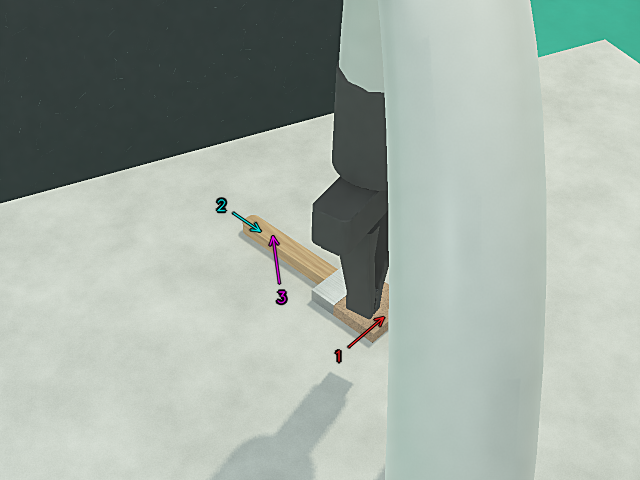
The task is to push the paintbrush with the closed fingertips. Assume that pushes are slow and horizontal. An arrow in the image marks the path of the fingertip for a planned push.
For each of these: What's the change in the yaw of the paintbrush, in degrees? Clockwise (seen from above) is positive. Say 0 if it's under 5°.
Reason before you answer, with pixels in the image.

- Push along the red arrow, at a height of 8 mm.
Center of mass: (332, 280)
Path: (348, 347) to (383, 317)
Looking along the push, its line passes 62 mm right of the center of mass.
Pushing on the right turns it counterclockwise.
Answer: -15
